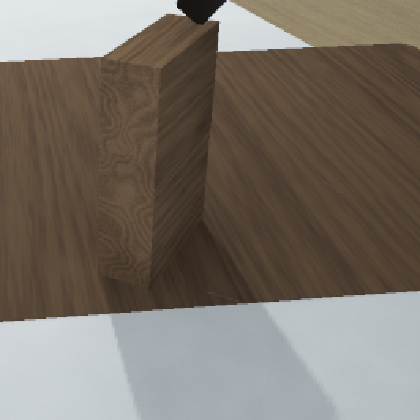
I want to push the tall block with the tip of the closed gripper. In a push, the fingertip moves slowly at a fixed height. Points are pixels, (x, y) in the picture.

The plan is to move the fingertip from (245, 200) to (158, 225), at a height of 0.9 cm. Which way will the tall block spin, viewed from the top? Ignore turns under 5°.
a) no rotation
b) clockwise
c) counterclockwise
c
